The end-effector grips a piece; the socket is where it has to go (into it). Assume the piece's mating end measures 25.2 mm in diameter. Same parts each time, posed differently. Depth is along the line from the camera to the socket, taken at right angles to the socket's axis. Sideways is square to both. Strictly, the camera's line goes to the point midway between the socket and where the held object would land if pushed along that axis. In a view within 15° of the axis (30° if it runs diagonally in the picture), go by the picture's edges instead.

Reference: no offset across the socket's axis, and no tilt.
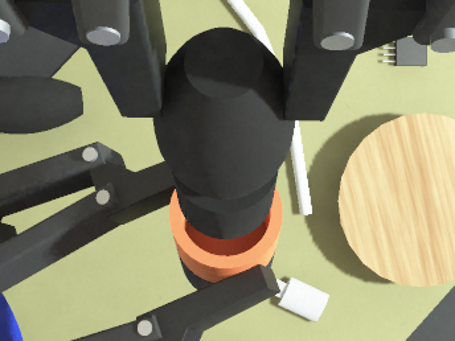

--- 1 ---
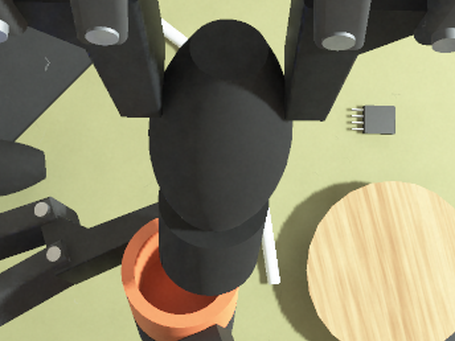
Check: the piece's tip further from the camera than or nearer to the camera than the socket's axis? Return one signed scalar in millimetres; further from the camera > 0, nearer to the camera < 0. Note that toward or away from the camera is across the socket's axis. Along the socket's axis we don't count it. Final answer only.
-1
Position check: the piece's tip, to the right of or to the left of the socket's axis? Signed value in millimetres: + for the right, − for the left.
+7
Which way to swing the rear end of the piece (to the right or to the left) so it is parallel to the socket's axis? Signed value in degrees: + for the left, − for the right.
+3
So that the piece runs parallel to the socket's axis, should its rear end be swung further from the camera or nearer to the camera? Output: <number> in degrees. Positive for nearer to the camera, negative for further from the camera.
+8
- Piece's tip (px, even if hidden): (208, 251)
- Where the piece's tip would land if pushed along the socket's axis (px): (208, 269)
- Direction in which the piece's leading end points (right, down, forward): [-0.09, 0.51, 0.86]
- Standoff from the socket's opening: 16 mm

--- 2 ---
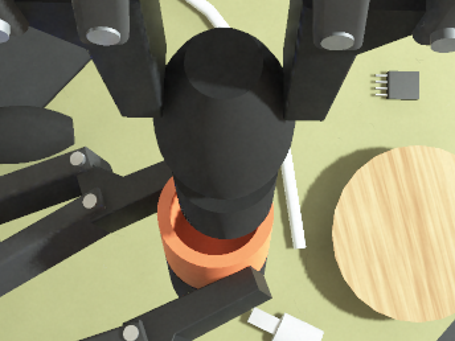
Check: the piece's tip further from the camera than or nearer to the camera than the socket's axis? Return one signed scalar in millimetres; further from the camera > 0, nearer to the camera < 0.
0
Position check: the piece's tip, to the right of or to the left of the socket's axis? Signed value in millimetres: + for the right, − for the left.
+3
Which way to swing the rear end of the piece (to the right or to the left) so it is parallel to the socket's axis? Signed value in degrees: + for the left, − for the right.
0
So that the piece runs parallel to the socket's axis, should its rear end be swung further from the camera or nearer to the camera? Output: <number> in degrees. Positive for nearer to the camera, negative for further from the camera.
-5
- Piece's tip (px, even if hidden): (225, 194)
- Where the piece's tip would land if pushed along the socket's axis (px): (225, 210)
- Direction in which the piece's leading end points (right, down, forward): [-0.02, 0.29, 0.96]
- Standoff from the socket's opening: 13 mm

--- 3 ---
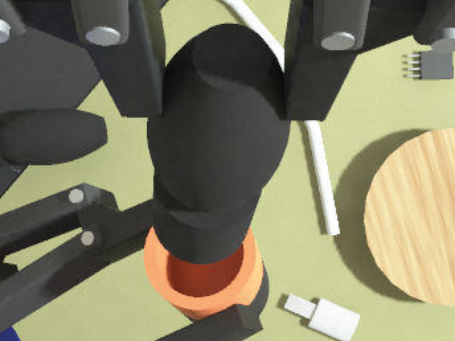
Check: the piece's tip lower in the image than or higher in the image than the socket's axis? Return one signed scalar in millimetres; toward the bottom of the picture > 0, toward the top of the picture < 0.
-4
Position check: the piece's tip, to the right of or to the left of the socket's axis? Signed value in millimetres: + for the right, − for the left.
+4
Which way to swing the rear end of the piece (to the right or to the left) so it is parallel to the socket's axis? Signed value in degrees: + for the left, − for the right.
+12
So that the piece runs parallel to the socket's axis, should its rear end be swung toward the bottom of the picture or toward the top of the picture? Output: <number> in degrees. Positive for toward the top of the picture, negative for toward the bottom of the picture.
-6
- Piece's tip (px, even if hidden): (200, 219)
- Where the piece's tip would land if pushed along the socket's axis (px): (212, 240)
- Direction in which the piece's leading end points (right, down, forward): [-0.12, 0.39, 0.91]
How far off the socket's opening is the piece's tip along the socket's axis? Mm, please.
Can't tell exactly when looking along the axis: probably 15 to 39 mm. A look from the side would help.

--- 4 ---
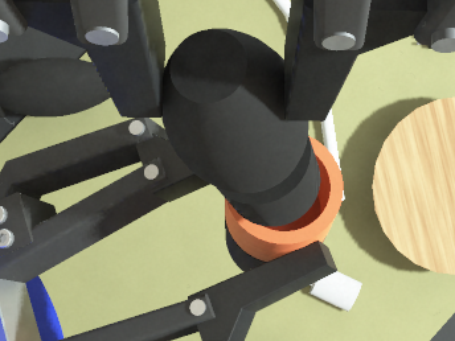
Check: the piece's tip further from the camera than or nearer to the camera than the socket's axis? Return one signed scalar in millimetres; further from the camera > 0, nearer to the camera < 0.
-1
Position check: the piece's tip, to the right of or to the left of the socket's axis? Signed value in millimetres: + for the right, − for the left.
-3
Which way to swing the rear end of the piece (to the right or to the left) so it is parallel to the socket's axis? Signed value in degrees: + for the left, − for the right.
-10
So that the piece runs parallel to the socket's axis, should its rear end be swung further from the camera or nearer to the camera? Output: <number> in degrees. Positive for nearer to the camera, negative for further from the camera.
-5
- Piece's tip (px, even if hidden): (273, 180)
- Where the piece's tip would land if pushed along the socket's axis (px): (271, 188)
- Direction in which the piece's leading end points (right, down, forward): [0.17, 0.24, 0.96]
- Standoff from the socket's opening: 7 mm

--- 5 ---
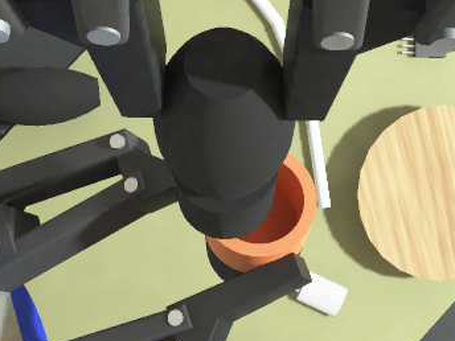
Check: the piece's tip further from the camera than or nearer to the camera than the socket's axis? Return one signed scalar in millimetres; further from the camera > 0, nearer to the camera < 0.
-3
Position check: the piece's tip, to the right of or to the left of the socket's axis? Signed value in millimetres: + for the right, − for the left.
-9
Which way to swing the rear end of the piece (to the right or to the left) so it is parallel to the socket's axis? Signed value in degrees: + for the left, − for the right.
0
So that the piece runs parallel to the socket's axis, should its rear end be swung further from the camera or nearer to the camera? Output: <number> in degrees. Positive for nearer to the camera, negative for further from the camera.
0
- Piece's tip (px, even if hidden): (225, 194)
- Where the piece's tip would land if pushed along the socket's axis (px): (225, 206)
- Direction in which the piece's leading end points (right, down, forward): [-0.02, 0.29, 0.96]
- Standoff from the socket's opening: 13 mm

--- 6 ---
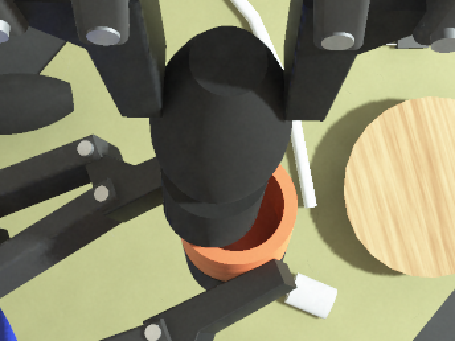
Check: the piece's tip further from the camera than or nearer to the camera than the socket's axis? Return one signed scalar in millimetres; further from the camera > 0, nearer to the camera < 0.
0
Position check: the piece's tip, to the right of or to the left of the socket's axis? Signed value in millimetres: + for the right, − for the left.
-7
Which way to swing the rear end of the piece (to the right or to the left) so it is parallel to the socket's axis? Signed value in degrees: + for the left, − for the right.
+3
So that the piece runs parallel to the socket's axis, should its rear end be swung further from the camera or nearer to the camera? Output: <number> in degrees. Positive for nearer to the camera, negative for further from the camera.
+2
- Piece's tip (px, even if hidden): (210, 202)
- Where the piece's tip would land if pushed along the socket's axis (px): (211, 203)
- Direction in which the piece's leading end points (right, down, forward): [-0.08, 0.33, 0.94]
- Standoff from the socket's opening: 1 mm

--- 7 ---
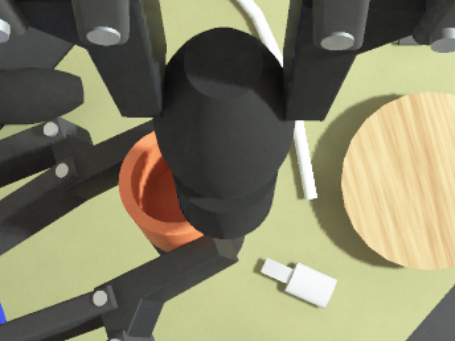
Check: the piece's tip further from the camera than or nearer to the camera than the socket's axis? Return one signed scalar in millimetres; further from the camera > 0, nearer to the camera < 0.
-14
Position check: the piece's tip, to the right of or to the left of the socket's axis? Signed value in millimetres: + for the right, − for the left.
+11
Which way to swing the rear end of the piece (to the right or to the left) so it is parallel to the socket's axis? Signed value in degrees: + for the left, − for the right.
+4
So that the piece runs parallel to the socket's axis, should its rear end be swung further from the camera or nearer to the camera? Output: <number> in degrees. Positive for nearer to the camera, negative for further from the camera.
-2
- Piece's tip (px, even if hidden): (225, 194)
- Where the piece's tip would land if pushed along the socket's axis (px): (230, 207)
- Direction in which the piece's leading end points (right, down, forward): [-0.02, 0.29, 0.96]
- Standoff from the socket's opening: 14 mm
